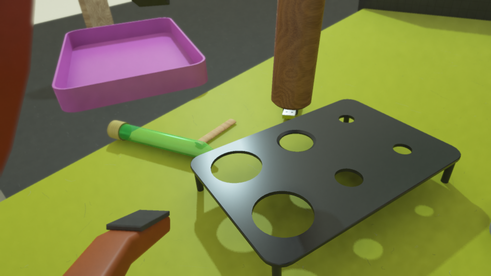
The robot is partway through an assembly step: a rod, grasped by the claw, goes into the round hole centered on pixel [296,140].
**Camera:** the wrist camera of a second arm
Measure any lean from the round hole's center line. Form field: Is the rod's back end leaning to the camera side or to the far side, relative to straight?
The back end leans 3° to the far side.
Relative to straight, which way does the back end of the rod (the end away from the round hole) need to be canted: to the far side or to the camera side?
Camera side
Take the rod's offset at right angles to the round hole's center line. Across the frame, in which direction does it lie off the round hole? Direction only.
left
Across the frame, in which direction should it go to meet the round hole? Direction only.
right
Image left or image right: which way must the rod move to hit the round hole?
Image right
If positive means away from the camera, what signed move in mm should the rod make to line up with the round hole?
+22.4 mm
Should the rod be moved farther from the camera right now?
Yes
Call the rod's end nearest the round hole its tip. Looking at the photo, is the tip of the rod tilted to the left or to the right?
To the left.
